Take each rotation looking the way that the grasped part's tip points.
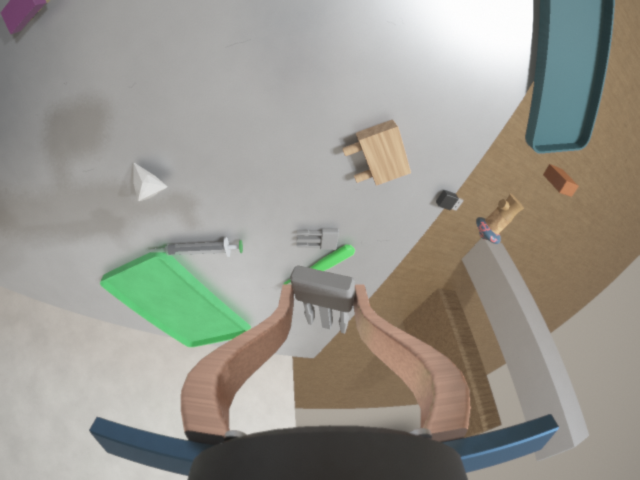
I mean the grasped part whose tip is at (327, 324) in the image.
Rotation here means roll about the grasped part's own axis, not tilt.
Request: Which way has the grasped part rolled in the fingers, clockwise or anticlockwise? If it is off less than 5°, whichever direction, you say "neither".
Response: Clockwise
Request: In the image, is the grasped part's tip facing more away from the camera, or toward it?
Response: Away
